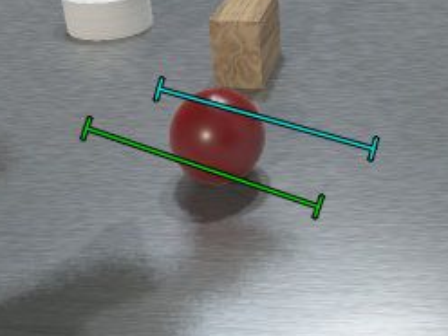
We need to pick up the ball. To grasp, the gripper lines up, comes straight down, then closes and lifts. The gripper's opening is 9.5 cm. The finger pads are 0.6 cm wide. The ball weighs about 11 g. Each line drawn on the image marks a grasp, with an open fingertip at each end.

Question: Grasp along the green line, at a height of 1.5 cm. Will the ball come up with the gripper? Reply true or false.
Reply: false
